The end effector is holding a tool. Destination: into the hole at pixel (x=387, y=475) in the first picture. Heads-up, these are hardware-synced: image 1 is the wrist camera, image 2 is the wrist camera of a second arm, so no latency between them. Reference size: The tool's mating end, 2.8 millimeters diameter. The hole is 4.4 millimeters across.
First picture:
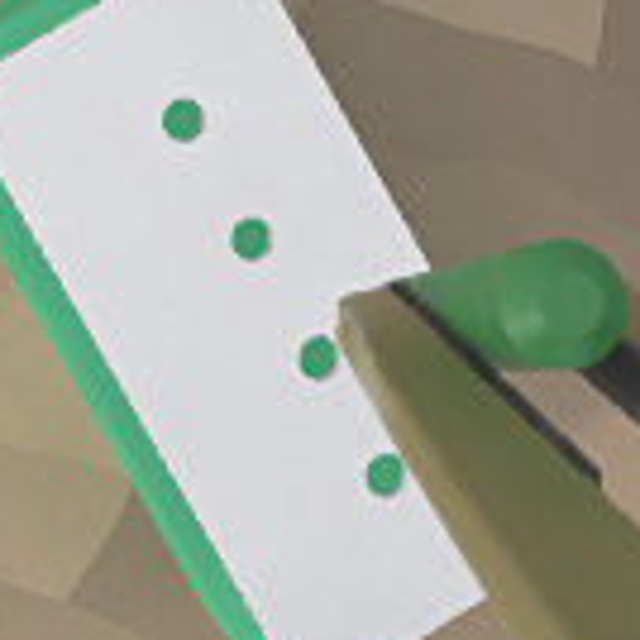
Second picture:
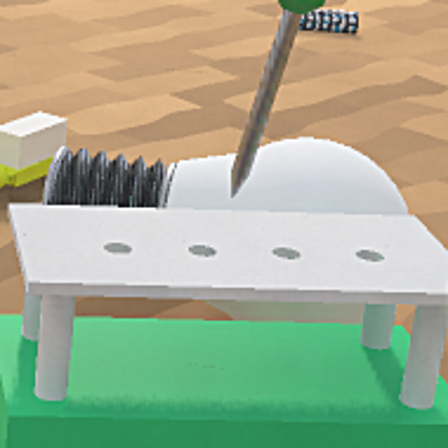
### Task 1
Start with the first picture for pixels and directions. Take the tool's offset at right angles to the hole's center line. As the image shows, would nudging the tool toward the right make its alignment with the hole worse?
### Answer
No

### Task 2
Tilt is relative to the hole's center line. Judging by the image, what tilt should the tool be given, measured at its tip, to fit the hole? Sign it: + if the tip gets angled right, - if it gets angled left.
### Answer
-5°

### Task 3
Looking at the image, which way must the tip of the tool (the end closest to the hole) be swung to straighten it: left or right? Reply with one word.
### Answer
left

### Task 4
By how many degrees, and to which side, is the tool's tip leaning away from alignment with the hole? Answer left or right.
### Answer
5 degrees, right

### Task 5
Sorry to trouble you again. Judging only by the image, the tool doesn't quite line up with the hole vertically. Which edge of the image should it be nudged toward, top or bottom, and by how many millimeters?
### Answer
Bottom, 14.8 mm

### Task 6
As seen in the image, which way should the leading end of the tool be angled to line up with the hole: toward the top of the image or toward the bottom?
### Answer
top
